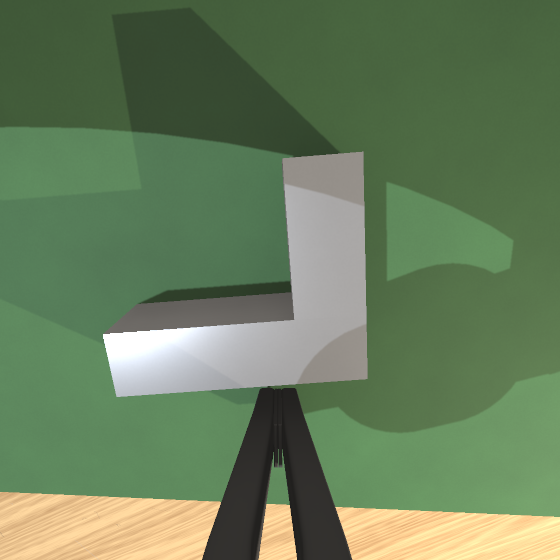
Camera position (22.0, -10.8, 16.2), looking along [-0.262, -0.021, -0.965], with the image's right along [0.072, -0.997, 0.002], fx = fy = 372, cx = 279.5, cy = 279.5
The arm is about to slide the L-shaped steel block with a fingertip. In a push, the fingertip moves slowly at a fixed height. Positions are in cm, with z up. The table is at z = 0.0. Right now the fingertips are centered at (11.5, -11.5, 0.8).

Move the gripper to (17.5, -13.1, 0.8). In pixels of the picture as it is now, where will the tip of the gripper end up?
(326, 289)

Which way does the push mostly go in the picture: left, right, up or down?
up

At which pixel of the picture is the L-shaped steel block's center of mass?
(269, 301)

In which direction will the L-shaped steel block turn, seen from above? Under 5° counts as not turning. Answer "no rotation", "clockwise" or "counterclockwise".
counterclockwise
